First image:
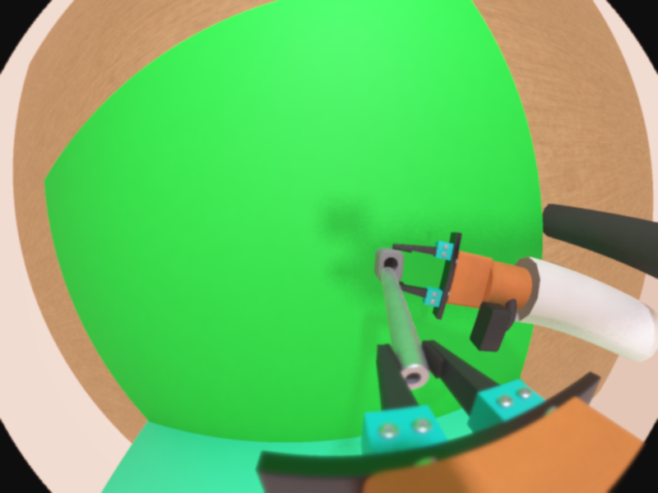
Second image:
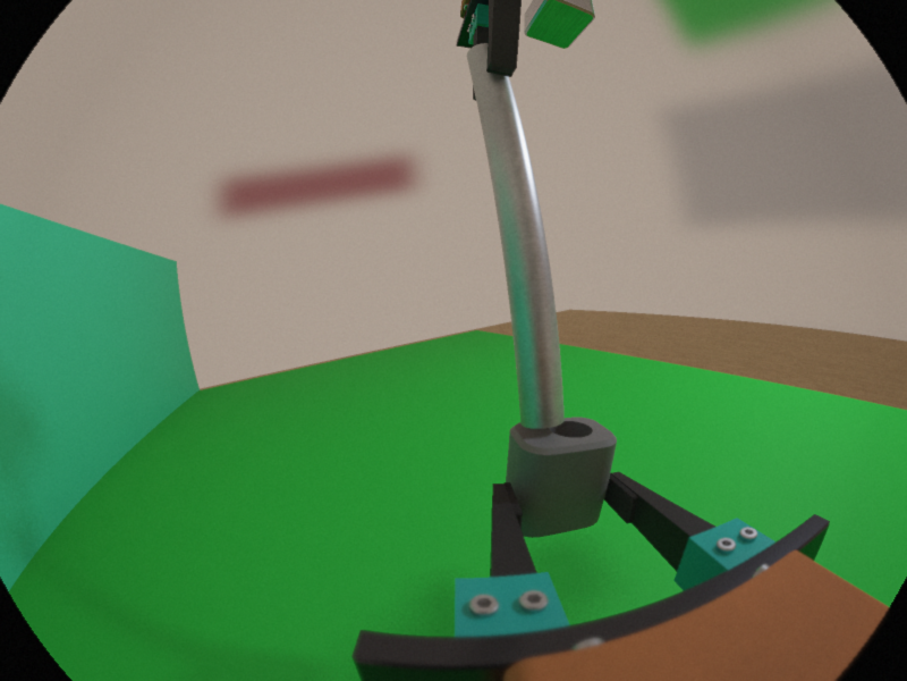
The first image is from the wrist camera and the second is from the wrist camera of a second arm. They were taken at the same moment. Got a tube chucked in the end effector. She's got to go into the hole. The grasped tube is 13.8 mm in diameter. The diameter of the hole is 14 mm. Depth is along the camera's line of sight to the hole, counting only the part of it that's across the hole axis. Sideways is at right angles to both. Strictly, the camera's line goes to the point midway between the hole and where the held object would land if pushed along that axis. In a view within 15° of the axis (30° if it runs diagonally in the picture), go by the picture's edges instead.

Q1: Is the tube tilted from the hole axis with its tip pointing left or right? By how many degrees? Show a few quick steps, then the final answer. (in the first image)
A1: Tip at x=387, y=274
50 mm back along its center line: x=393, y=294
If it were straight, that would be at x=400, y=287
The difference has a component of 7.0 px left
At about 1.33 px/mm, that's 7.0 / 1.33 = 5.3 mm
Its back end leans asin(5.3 / 50) = 6° that way, so its tip points right
Final answer: Right, 6 degrees
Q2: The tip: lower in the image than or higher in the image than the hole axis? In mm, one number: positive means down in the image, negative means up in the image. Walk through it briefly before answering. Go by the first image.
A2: Tip at x=387, y=274, hole at x=390, y=264
Gap along the axis ≈ 2.3 mm
Pushed straight in, it lands at x=387, y=273
Its miss has a component of 9.2 px down in the image
Scale that way ≈ 1.05 px/mm
Offset = 9.2 / 1.05 = 8.8 mm
Final answer: 8.8
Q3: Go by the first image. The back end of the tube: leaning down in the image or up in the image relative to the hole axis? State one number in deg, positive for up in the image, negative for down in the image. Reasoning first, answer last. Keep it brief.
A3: Tip at x=387, y=274
50 mm back along its center line: x=393, y=294
If it were straight, that would be at x=400, y=287
The difference has a component of 7.3 px down in the image
At about 1.33 px/mm, that's 7.3 / 1.33 = 5.5 mm
Its back end leans asin(5.5 / 50) = 6° that way, so its tip points up in the image
Final answer: -6
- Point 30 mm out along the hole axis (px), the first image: x=398, y=270
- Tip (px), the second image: x=542, y=421
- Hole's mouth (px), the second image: x=570, y=428
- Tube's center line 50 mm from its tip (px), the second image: x=526, y=258
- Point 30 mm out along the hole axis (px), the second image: x=579, y=333
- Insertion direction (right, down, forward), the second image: [-0.01, 0.99, 0.12]
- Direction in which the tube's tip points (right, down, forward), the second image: [0.11, 0.99, 0.04]
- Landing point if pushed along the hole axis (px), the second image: x=541, y=427
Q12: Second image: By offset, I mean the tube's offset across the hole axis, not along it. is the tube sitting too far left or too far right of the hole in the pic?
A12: too far left
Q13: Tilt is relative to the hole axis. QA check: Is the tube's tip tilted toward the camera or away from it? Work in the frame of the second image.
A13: The tip is tilted 2° toward the camera.
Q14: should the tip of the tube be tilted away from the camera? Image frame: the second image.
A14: yes
